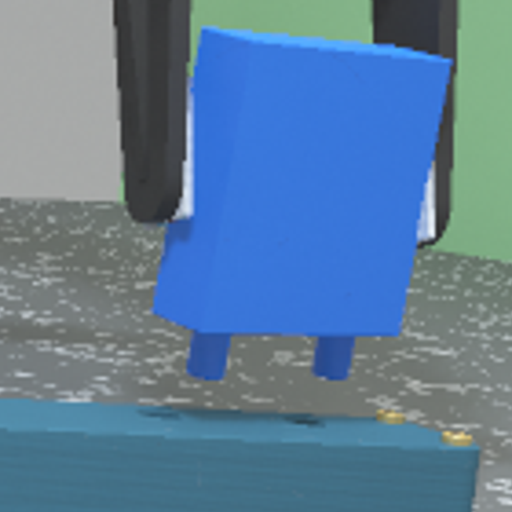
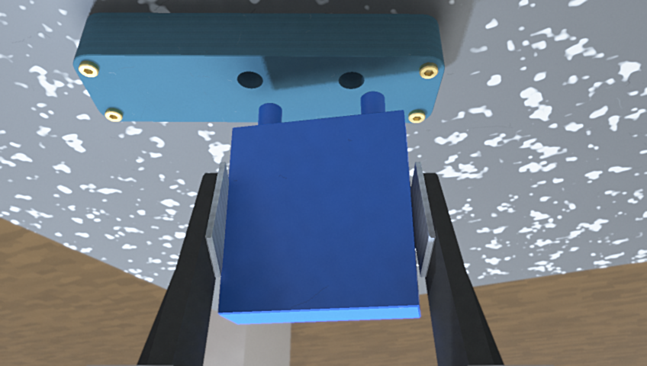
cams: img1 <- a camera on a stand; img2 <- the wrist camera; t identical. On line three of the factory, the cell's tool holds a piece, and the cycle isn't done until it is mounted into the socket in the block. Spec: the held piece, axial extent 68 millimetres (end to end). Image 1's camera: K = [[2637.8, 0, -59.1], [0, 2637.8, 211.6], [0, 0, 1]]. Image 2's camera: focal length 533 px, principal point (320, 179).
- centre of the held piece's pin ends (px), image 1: (267, 376)
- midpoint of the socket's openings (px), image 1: (232, 418)
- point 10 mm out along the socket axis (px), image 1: (238, 369)
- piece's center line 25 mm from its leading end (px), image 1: (290, 255)
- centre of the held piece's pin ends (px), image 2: (320, 102)
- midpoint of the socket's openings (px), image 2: (300, 80)
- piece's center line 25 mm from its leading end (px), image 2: (320, 172)
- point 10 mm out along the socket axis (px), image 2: (300, 104)
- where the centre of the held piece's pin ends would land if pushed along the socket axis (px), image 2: (320, 81)
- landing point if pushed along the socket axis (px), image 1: (262, 420)
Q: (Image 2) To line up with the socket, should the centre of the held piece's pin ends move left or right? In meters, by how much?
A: 0.0066 m left
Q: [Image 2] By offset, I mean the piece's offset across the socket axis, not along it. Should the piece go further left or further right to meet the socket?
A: left
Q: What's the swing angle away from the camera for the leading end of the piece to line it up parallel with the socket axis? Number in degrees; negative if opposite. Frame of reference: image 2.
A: +6
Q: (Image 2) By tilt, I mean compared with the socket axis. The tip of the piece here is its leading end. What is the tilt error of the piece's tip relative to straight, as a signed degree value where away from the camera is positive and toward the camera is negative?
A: -6°
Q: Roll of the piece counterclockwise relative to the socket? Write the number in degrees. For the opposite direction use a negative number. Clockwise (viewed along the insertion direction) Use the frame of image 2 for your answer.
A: +11
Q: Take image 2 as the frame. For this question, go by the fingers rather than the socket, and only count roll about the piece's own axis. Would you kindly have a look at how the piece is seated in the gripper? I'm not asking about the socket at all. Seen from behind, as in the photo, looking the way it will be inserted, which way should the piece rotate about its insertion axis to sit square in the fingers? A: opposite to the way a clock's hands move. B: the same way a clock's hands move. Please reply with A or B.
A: B
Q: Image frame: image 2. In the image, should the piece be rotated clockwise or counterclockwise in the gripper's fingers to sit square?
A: clockwise
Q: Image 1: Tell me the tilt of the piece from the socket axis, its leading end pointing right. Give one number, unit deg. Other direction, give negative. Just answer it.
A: -3
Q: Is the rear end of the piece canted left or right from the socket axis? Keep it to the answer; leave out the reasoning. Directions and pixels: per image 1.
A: right
